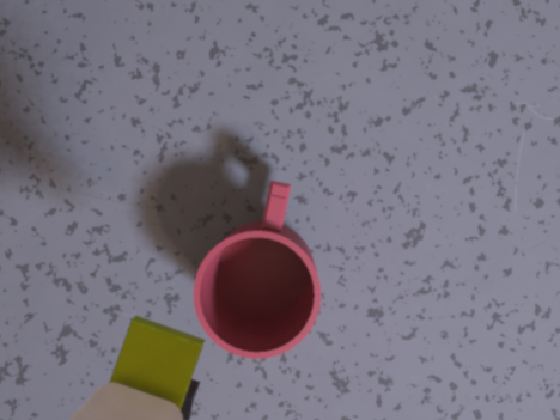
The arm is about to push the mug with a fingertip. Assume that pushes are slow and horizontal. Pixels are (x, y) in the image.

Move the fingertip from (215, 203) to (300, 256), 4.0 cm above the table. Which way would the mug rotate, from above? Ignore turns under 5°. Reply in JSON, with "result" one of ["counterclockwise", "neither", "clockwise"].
{"result": "clockwise"}

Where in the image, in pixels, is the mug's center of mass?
(263, 270)

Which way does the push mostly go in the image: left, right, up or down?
right
